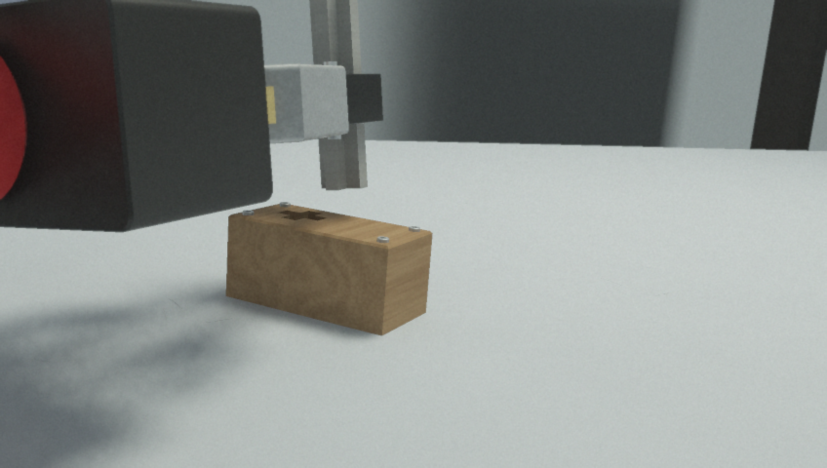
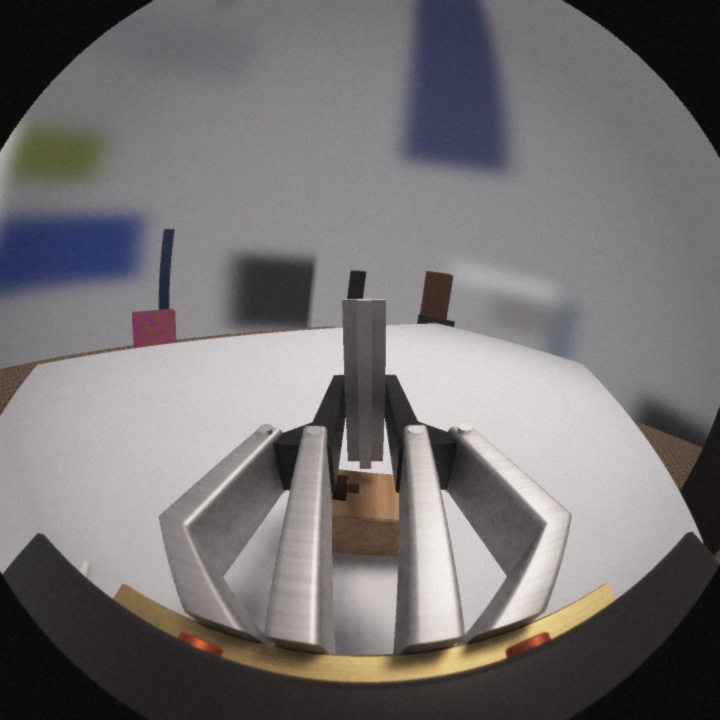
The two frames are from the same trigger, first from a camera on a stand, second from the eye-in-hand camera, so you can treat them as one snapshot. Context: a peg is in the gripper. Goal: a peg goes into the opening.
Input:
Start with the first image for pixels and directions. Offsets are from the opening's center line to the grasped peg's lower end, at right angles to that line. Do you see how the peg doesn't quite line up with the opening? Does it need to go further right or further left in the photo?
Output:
It needs to go further left.
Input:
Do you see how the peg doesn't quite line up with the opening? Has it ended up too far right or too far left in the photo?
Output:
It's ended up too far right.
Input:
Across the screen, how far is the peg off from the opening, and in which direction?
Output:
16.5 mm to the right
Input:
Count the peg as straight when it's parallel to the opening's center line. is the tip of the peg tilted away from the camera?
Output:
no
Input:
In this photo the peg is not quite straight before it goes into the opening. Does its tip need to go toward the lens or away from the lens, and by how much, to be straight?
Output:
Away from the lens, 4°
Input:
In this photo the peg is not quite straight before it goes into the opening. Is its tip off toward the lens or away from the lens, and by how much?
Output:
Toward the lens, 4°
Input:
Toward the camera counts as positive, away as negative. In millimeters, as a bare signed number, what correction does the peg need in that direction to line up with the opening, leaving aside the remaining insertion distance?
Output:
4.7
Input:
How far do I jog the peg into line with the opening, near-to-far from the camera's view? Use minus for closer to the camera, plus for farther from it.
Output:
-4.7 mm
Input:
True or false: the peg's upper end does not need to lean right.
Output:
false
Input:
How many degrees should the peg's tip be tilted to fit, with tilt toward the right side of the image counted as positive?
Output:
-7°
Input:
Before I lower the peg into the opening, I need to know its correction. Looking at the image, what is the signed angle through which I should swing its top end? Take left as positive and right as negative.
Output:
-7°
